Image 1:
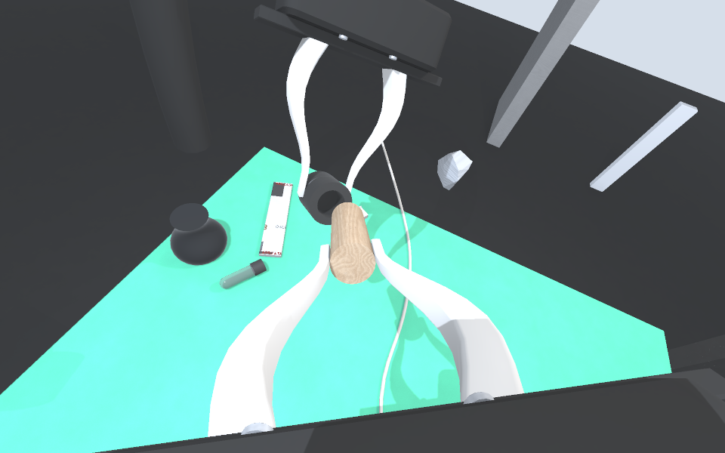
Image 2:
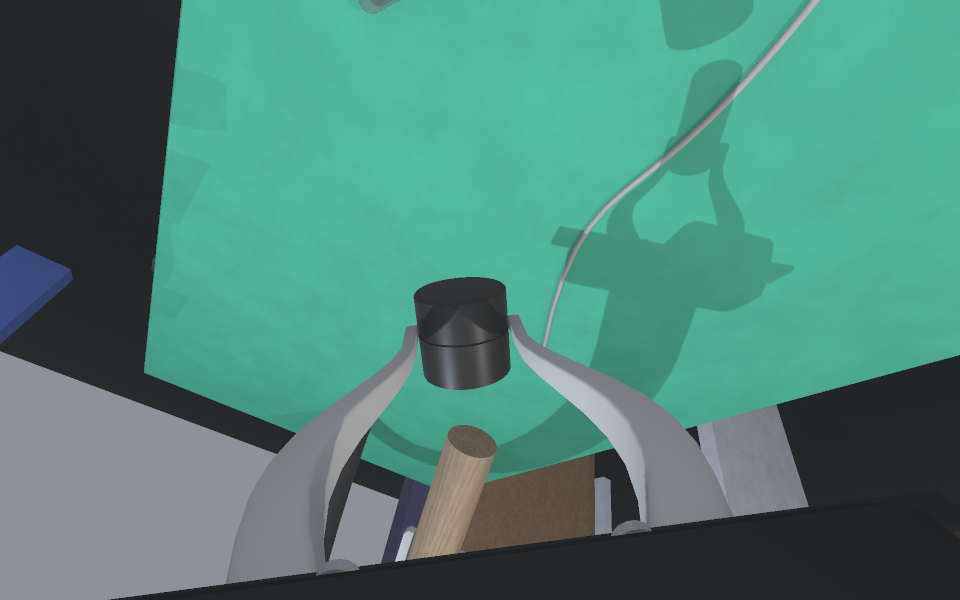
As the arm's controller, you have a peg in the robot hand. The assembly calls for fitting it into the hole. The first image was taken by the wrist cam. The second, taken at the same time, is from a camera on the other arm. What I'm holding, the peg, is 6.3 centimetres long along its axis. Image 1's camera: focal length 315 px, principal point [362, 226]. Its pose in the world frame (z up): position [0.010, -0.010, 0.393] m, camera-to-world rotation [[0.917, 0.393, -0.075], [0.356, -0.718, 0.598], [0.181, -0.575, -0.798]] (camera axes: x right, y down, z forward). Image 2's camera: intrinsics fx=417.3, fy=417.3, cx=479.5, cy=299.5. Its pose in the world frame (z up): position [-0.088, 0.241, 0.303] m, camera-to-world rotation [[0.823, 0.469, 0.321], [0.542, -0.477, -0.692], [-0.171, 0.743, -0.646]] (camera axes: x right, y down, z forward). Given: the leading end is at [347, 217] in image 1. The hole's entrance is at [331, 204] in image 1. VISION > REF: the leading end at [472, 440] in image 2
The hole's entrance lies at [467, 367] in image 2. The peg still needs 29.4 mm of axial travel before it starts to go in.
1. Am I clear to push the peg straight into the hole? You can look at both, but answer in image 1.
No. Tilt the peg's tail end 20 deg to the right and 7 deg toward the bottom of the picture, pivoting on its leading end. Shift the peg 2 mm toward the bottom of the picture. Then slide it straight in.
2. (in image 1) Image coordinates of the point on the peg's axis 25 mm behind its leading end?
[349, 231]
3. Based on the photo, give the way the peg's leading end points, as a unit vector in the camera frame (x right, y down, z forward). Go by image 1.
[-0.08, -0.34, 0.94]
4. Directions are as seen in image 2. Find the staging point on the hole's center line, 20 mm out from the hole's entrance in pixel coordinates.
[471, 415]
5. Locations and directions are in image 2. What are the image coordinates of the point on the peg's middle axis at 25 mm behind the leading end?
[454, 493]
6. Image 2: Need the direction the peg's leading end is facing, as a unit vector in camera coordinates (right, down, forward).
[0.29, -0.92, -0.25]
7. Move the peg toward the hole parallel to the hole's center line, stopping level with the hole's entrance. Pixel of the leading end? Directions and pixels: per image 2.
[465, 370]
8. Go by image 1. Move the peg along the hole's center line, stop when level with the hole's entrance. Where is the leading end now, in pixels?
[331, 201]
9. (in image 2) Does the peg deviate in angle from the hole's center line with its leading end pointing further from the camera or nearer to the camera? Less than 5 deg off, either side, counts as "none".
none
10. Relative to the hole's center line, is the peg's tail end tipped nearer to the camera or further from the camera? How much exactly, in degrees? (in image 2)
1 deg nearer
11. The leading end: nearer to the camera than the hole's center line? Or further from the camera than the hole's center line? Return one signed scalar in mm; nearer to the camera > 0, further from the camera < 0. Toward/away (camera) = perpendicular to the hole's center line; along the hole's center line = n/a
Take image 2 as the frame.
2
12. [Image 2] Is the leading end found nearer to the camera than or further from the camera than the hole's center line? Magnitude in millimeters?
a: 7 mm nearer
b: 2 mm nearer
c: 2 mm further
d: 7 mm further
b
